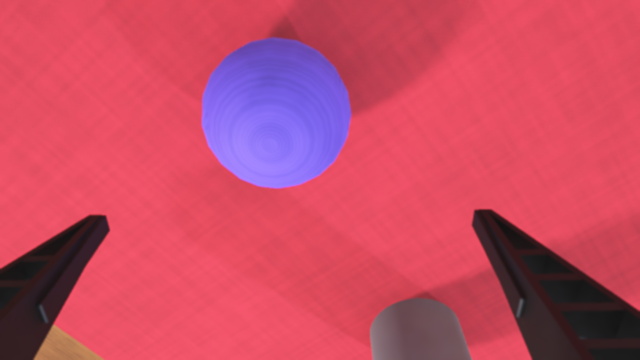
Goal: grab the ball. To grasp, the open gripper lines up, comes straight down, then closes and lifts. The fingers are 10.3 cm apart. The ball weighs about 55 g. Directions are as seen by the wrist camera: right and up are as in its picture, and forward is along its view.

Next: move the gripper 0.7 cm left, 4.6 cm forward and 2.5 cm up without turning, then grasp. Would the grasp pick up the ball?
Yes.

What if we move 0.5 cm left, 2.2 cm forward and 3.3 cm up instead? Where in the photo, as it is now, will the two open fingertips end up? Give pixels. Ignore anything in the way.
(123, 116) and (436, 111)

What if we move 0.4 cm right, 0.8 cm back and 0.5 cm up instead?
(109, 205) and (497, 199)

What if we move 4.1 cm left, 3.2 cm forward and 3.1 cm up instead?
(33, 124) and (326, 119)

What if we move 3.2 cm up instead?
(108, 111) and (472, 105)

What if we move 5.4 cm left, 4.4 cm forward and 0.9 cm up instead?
(17, 187) and (290, 183)

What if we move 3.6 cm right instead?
(235, 222) and (599, 217)
